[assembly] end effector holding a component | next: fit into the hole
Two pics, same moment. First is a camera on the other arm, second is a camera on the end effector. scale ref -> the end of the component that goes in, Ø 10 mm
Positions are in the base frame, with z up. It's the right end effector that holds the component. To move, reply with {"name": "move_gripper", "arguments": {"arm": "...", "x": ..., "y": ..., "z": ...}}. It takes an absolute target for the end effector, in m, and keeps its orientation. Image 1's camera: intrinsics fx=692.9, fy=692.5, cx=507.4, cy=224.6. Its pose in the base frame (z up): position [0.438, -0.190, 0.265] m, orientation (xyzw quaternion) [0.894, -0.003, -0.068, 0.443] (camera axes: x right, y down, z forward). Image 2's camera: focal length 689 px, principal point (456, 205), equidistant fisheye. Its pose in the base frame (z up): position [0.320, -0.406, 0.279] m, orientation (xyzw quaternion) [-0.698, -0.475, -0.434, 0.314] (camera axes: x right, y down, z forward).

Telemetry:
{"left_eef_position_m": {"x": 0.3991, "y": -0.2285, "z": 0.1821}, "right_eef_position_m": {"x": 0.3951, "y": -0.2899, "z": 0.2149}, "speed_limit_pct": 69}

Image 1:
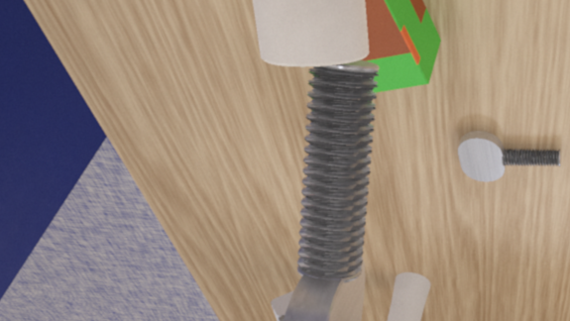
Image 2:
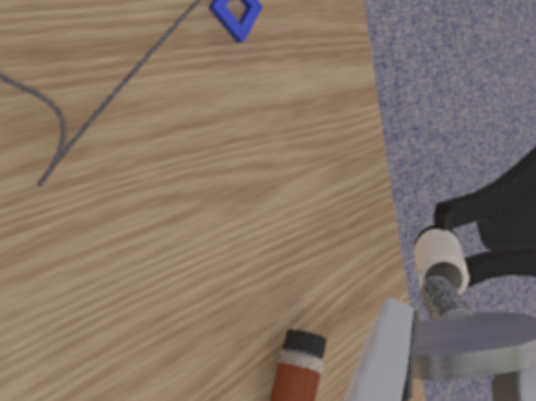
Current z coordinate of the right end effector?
0.2149

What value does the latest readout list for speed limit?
69%

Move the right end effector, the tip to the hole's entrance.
{"name": "move_gripper", "arguments": {"arm": "right", "x": 0.3921, "y": -0.2877, "z": 0.2168}}
